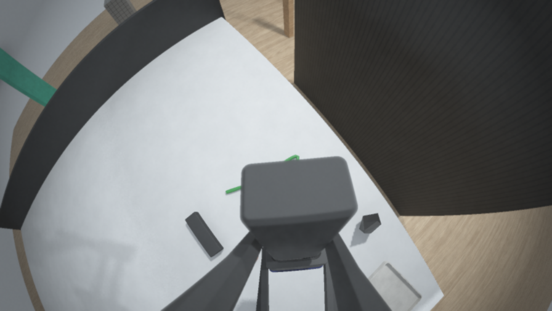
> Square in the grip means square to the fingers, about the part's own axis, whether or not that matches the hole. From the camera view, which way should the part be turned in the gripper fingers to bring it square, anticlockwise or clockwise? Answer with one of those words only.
clockwise
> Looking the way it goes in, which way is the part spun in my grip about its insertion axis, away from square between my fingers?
Counterclockwise
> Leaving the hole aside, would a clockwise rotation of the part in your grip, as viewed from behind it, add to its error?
No
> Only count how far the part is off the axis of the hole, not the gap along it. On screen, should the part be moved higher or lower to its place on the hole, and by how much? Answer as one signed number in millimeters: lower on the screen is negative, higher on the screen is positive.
+1.9 mm
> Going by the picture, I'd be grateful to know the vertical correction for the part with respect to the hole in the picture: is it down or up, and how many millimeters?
Up, 1.9 mm
